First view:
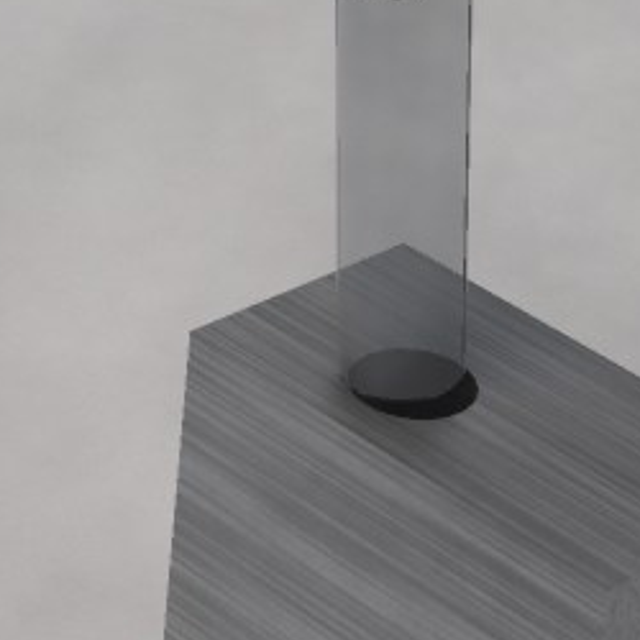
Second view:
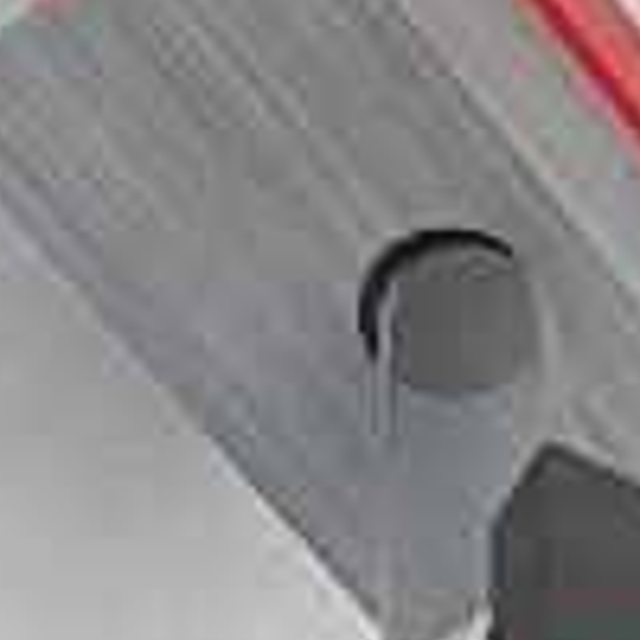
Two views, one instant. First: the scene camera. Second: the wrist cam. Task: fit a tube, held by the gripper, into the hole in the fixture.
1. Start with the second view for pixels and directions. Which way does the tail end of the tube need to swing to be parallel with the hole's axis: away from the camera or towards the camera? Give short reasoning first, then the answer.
Tip at (466, 324)
30 mm back along its center line: (480, 477)
If it were straight, that would be at (444, 456)
The difference has a component of 15.2 px away from the camera
At about 11.2 px/mm, that's 15.2 / 11.2 = 1.4 mm
Its tail end leans asin(1.4 / 30) = 3° that way, so its tip points towards the camera
Final answer: towards

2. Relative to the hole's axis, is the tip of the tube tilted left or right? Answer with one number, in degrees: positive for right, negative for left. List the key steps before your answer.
Tip at (466, 324)
30 mm back along its center line: (480, 477)
If it were straight, that would be at (444, 456)
The difference has a component of 39.6 px right
At about 12.36 px/mm, that's 39.6 / 12.36 = 3.2 mm
Its tail end leans asin(3.2 / 30) = 6° that way, so its tip points left
Final answer: -6

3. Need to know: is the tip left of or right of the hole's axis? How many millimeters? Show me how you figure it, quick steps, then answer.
Tip at (466, 324), hole at (449, 313)
Gap along the axis ≈ 1.0 mm
Pushed straight in, it lands at (466, 320)
Its miss has a component of 18.2 px right
Scale that way ≈ 10.77 px/mm
Offset = 18.2 / 10.77 = 1.7 mm
Final answer: right, 1.7 mm

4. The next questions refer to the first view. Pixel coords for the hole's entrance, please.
(413, 383)

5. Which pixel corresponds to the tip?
(401, 374)

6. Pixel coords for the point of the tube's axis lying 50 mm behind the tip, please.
(404, 18)

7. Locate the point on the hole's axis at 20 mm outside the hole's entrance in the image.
(431, 252)

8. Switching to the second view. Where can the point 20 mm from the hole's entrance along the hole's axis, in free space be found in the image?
(434, 396)

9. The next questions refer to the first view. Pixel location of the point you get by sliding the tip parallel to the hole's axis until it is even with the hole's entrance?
(400, 380)

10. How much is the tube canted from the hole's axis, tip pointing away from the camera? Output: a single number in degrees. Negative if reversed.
-2

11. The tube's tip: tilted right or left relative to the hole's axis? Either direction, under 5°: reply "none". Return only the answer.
right
